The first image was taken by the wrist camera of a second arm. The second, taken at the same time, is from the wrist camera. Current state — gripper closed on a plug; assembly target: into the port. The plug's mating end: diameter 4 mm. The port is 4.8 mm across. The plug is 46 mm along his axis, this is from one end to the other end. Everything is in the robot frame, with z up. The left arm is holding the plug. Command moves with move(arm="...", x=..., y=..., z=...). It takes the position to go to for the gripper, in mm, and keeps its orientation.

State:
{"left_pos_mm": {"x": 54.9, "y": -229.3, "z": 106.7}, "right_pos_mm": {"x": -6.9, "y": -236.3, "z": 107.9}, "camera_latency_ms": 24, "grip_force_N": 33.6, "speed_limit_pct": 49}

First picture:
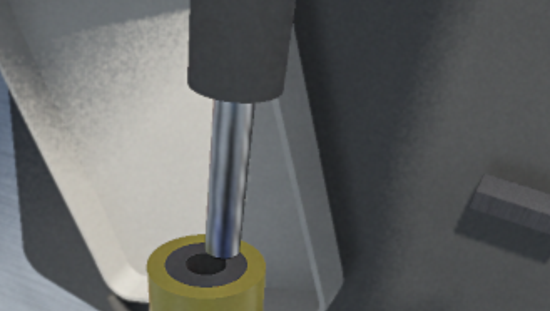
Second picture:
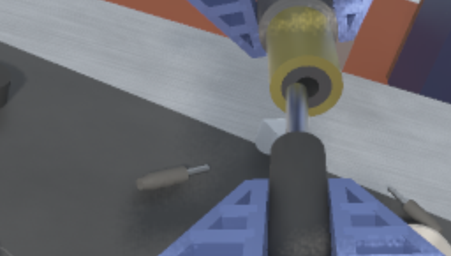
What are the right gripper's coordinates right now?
{"x": -6.9, "y": -236.3, "z": 107.9}
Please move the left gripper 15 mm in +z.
move(arm="left", x=54.9, y=-229.3, z=121.7)
